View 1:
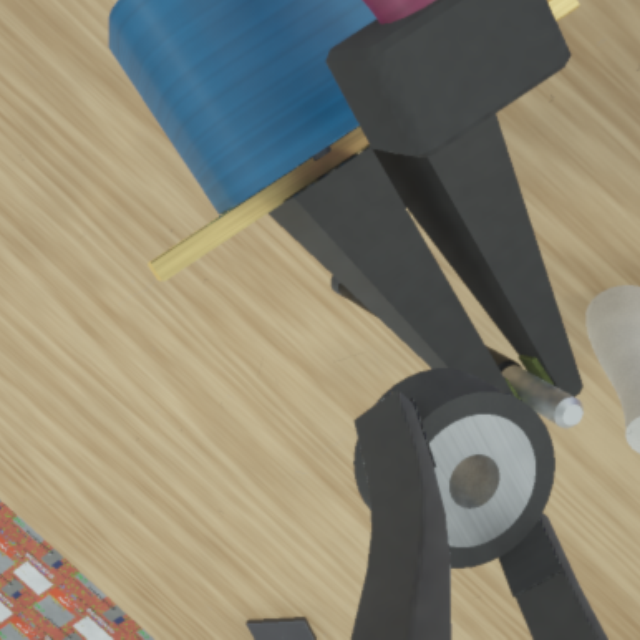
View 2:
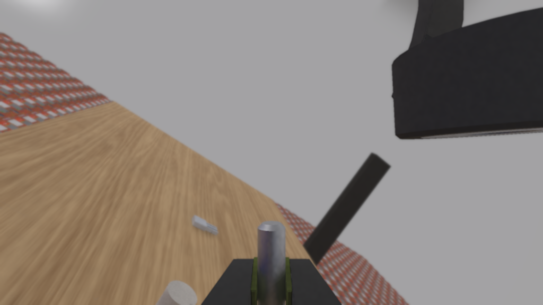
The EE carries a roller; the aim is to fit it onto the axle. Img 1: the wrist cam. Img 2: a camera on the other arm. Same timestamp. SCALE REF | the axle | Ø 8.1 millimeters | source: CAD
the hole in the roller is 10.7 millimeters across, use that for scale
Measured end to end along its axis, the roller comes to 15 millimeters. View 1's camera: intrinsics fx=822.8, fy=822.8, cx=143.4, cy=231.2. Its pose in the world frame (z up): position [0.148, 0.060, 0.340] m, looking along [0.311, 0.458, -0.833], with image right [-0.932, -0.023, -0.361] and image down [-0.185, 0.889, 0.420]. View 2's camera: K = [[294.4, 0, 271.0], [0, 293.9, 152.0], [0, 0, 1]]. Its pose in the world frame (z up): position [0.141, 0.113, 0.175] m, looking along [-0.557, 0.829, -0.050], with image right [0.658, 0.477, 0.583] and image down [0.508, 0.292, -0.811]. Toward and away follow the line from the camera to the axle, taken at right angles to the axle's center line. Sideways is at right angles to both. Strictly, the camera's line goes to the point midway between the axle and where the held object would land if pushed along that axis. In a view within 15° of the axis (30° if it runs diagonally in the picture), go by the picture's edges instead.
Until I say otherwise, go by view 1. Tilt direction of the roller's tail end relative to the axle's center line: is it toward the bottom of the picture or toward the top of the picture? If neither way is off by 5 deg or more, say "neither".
neither
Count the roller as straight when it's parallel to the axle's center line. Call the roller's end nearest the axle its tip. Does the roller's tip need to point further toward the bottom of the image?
No
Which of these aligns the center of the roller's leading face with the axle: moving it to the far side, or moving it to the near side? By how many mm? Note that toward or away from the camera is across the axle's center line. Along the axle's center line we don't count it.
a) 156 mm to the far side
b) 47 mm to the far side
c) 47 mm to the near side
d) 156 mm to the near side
b
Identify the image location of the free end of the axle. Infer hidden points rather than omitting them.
(572, 415)
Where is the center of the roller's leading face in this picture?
(430, 449)
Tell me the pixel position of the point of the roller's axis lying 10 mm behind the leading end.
(459, 470)
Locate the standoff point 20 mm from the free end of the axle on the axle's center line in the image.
(636, 451)
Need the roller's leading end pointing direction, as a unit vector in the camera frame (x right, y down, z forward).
[-0.23, -0.15, 0.96]
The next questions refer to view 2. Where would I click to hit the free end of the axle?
(271, 222)
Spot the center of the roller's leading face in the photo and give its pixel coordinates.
(501, 132)
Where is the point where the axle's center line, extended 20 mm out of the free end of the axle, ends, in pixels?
(271, 153)
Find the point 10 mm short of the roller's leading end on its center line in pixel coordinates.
(498, 76)
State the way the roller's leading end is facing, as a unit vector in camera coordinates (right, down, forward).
[0.05, 1.00, -0.01]
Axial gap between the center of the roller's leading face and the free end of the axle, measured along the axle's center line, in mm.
23 mm
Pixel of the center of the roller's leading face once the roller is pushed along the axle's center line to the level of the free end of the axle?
(504, 264)
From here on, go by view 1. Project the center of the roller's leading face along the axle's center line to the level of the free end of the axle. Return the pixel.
(376, 404)
